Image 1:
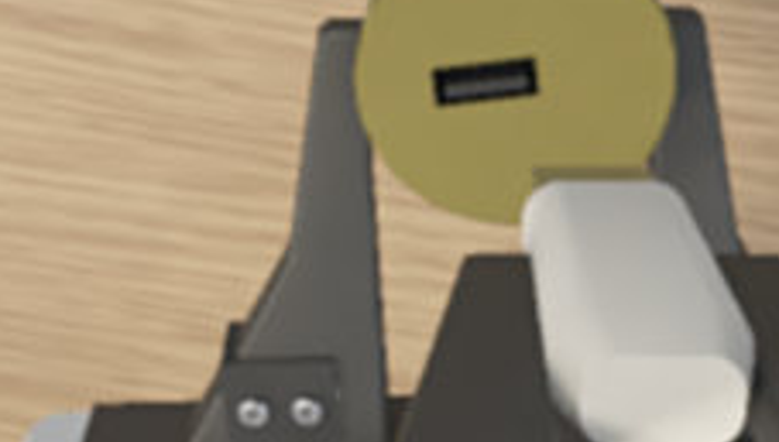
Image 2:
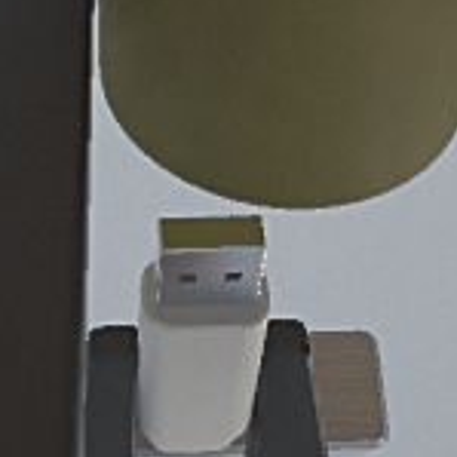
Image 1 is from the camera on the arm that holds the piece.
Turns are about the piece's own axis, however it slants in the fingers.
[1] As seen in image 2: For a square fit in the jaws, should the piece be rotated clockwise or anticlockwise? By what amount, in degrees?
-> 0°
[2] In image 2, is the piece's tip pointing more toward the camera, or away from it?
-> toward
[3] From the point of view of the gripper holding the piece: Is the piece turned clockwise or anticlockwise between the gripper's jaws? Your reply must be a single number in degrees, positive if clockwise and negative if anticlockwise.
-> 0
